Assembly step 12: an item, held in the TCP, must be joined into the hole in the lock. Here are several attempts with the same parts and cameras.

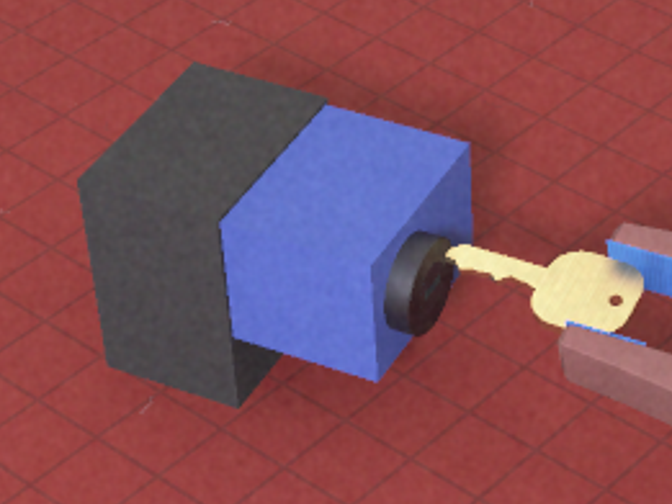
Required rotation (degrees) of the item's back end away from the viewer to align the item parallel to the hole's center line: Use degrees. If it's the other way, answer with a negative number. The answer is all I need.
0

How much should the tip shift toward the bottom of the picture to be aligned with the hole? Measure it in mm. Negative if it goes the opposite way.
9.5

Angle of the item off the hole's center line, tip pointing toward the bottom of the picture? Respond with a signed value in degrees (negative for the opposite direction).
0
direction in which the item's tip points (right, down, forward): [-0.90, -0.27, 0.34]

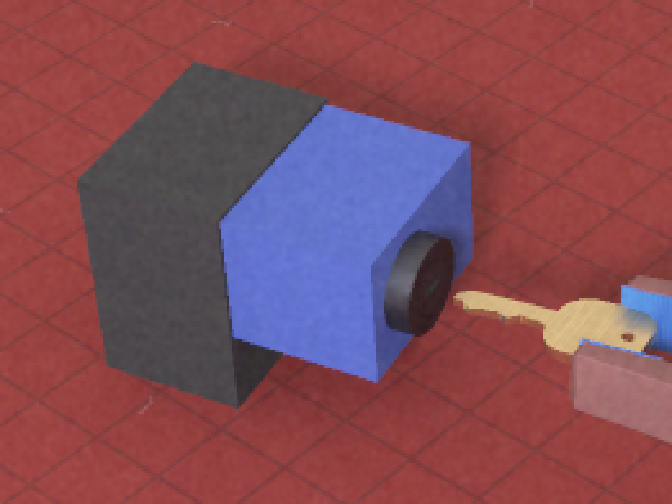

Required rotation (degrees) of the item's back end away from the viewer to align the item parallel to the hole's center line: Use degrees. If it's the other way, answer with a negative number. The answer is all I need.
1

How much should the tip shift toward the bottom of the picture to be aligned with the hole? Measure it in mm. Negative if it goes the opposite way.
-1.2

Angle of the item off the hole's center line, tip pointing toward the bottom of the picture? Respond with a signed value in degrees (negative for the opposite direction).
2
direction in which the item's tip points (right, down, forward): [-0.91, -0.23, 0.35]

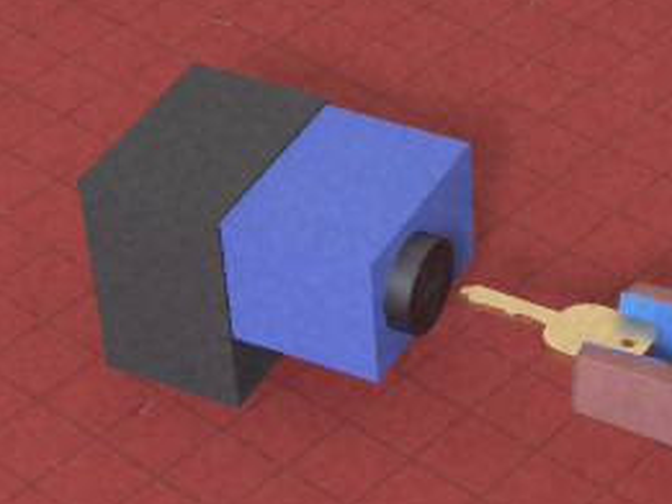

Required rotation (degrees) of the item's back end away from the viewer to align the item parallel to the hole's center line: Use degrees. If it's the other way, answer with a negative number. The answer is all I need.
2

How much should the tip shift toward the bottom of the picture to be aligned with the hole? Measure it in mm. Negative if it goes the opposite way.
0.8

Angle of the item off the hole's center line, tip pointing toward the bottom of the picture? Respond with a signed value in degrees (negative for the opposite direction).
-2
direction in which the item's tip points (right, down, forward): [-0.88, -0.30, 0.37]

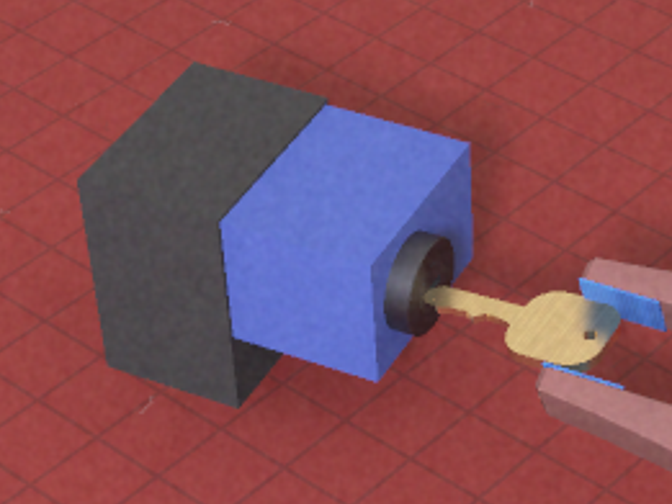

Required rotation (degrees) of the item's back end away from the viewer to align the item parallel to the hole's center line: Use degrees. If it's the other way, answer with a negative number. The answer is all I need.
6

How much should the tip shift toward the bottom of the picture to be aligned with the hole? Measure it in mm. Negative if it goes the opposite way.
-2.7

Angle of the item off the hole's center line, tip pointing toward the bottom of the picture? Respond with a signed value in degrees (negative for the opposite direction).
2
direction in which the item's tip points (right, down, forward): [-0.87, -0.23, 0.44]

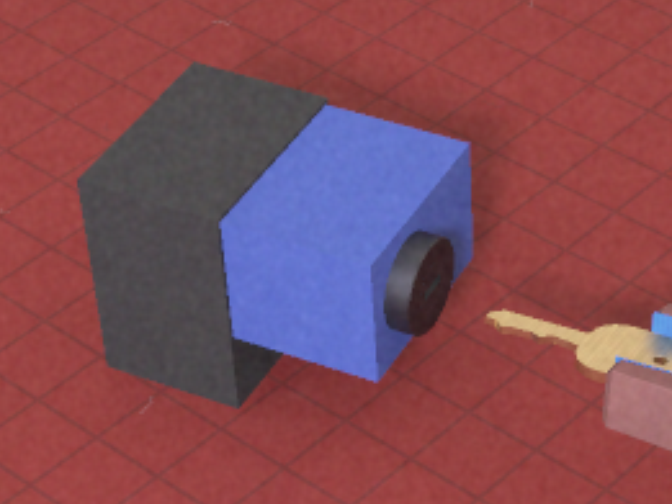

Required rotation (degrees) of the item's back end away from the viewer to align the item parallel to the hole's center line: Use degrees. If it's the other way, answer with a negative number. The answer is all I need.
-1

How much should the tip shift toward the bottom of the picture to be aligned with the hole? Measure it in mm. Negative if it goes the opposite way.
-3.6

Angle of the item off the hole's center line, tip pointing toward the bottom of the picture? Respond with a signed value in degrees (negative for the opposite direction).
1
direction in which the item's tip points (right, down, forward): [-0.91, -0.26, 0.33]

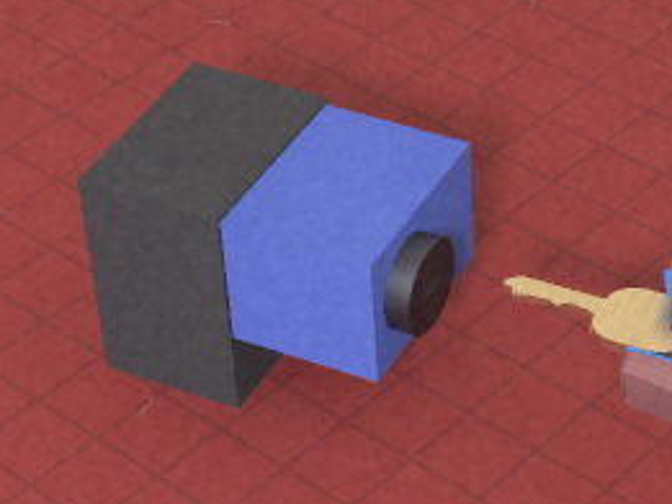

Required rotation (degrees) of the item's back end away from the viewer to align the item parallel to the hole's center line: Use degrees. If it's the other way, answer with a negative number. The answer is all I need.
-1

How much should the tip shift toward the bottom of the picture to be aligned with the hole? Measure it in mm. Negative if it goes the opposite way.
6.3

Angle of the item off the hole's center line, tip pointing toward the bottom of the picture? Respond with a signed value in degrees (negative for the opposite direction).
1
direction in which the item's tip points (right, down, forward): [-0.91, -0.26, 0.32]

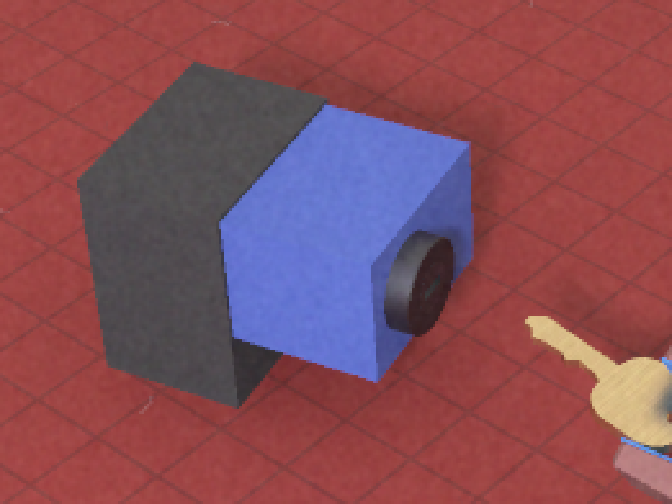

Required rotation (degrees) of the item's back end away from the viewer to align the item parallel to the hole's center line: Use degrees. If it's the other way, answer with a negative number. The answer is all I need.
5

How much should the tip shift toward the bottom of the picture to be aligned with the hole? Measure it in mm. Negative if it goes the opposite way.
-1.6

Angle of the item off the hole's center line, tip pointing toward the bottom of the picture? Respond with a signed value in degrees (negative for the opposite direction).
-17
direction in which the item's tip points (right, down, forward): [-0.75, -0.52, 0.40]

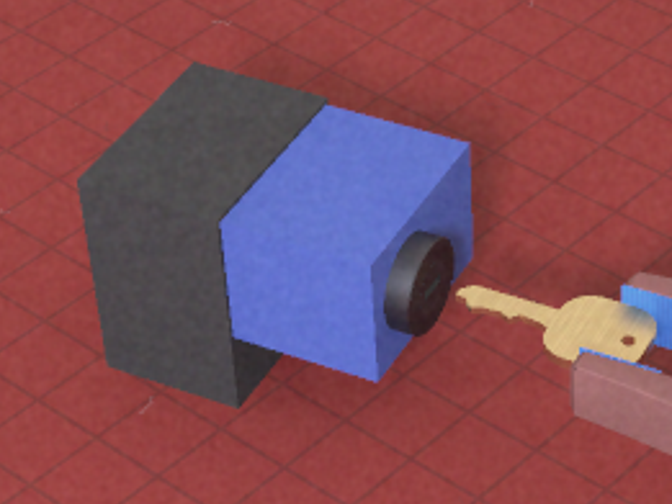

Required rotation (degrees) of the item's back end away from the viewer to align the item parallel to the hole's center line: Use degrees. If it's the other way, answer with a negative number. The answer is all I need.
0

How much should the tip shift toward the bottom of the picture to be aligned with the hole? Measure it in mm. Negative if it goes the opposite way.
0.0

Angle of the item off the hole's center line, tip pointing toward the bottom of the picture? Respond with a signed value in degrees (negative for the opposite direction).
0
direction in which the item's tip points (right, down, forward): [-0.90, -0.27, 0.34]
